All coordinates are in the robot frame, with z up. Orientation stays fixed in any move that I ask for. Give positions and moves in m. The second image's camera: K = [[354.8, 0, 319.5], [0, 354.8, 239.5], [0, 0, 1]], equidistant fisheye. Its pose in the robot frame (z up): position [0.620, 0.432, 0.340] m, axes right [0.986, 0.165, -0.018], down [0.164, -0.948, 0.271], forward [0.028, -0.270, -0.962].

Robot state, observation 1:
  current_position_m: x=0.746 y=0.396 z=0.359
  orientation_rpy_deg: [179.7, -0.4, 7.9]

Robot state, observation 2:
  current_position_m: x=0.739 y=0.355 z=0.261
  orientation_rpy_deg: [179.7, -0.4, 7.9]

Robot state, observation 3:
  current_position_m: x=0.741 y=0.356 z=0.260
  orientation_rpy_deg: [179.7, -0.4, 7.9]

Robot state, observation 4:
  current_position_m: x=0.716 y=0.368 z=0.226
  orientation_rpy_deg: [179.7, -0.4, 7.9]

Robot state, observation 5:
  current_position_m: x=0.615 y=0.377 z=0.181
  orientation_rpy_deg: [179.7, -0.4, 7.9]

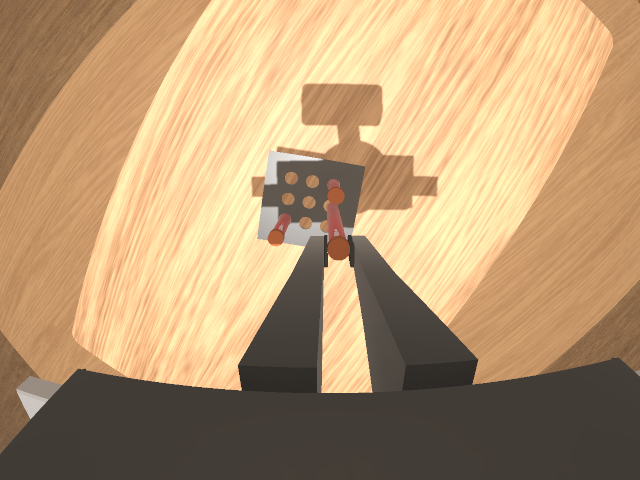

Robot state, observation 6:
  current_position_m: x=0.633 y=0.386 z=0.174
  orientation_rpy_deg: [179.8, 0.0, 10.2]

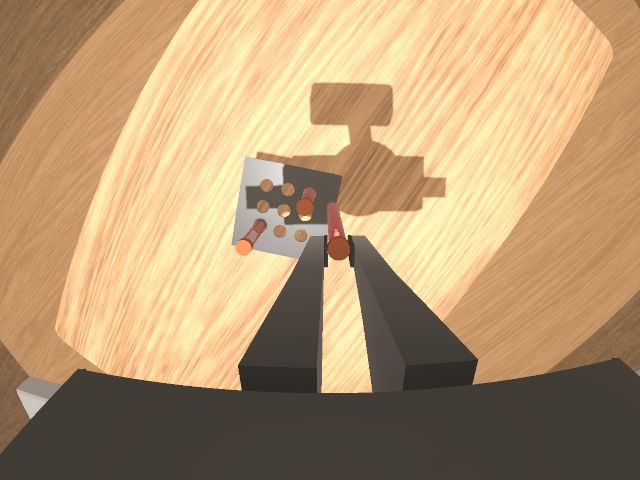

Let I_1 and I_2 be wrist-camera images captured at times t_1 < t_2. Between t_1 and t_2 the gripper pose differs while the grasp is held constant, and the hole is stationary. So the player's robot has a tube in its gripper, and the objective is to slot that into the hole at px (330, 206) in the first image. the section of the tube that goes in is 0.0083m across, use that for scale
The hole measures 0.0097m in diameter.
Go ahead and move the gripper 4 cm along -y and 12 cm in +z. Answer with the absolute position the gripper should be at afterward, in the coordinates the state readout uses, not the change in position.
x=0.633 y=0.346 z=0.294
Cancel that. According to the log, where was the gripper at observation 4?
x=0.716 y=0.368 z=0.226
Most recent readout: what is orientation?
[179.8, 0.0, 10.2]
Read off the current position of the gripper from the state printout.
x=0.633 y=0.386 z=0.174
